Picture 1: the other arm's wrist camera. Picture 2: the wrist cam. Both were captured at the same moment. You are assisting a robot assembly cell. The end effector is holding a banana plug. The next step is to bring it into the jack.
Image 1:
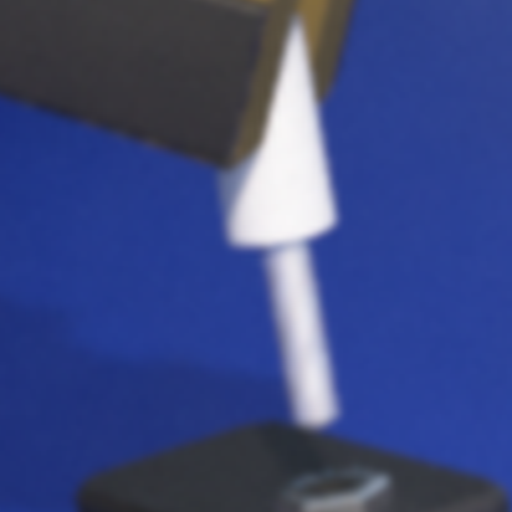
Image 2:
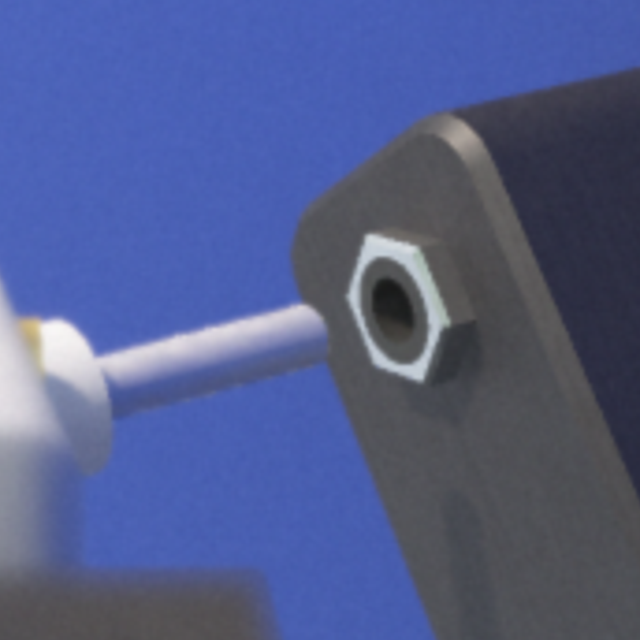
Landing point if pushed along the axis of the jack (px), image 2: (395, 312)
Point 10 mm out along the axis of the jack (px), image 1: (311, 381)
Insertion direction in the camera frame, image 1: [0.17, 0.91, 0.38]
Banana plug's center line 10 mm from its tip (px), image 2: (184, 368)
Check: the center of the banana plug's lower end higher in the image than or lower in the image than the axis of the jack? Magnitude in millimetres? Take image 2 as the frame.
0.2 mm lower
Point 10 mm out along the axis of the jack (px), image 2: (264, 344)
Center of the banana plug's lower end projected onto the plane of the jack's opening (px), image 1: (328, 486)
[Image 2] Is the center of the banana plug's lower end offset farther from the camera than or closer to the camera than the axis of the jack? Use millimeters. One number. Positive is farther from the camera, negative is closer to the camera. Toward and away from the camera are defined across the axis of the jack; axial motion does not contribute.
-0.2
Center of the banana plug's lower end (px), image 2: (317, 333)
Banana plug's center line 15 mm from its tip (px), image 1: (287, 262)
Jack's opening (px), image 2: (393, 310)
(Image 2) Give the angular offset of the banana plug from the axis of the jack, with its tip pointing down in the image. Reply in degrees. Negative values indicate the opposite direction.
0
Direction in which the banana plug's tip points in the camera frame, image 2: [0.91, -0.19, 0.37]
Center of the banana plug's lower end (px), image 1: (316, 422)
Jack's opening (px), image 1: (330, 486)
